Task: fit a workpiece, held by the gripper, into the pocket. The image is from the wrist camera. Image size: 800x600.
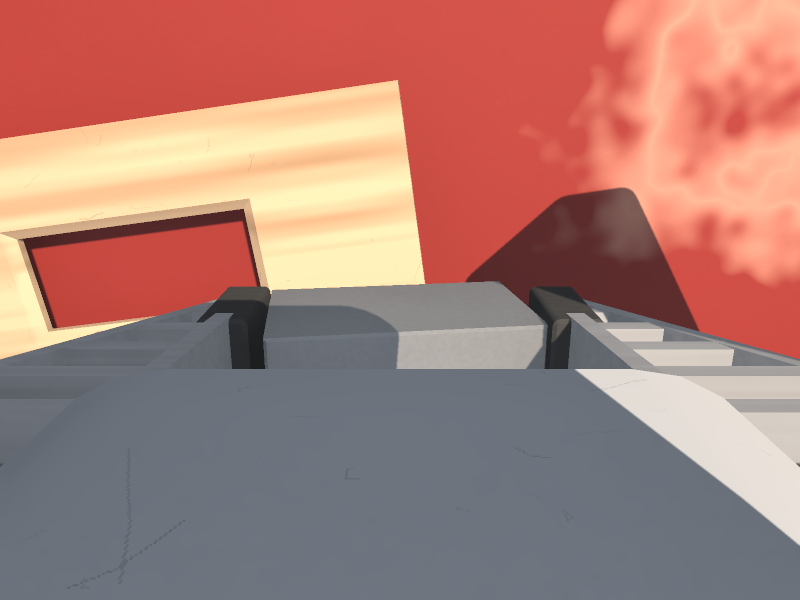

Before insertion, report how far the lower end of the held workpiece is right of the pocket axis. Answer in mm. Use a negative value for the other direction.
+48
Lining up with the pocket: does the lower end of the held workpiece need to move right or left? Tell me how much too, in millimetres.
left, 48 mm
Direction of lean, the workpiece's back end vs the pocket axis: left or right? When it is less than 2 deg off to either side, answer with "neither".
right
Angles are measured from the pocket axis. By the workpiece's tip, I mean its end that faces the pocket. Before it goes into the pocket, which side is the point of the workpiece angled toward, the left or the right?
It's angled toward the left.
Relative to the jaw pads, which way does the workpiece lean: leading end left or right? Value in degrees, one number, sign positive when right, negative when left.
-8
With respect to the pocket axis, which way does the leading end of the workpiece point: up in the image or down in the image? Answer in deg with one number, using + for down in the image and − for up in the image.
+3
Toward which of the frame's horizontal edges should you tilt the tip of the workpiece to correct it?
Toward the top edge
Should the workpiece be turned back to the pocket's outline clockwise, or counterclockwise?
counterclockwise
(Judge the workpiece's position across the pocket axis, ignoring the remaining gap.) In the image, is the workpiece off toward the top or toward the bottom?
Bottom
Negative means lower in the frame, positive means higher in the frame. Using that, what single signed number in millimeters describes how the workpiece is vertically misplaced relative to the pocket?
-6 mm
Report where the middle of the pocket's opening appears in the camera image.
(138, 275)
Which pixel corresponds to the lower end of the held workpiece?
(388, 323)
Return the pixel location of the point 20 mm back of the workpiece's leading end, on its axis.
(404, 365)
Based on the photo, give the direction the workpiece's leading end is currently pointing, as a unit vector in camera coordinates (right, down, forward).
[-0.14, -0.28, 0.95]
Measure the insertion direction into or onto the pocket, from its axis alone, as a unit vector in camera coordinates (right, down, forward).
[0.03, -0.32, 0.95]
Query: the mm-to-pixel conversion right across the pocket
5.1
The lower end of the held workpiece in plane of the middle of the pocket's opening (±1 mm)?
no
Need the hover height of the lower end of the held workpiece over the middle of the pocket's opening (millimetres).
9 mm
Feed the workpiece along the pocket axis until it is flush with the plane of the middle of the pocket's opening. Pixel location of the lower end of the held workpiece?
(390, 307)
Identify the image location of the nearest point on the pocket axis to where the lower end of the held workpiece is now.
(117, 289)
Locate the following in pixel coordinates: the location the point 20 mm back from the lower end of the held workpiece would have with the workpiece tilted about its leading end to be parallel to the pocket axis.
(381, 371)
